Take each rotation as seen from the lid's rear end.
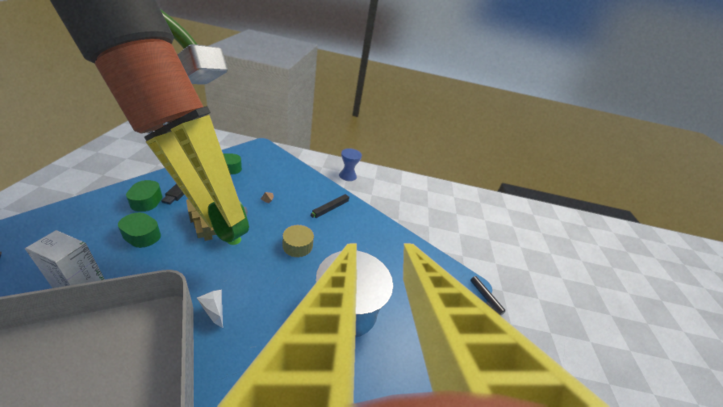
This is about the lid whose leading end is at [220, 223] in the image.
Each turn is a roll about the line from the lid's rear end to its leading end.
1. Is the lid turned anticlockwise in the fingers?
yes
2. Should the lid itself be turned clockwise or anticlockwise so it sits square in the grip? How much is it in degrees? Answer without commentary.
8.8° clockwise
